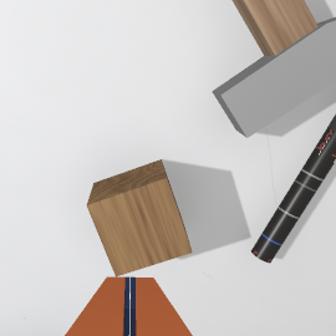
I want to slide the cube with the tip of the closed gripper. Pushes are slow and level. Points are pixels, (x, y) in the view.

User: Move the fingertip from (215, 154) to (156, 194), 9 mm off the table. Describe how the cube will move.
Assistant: It slides along with almost no turn.
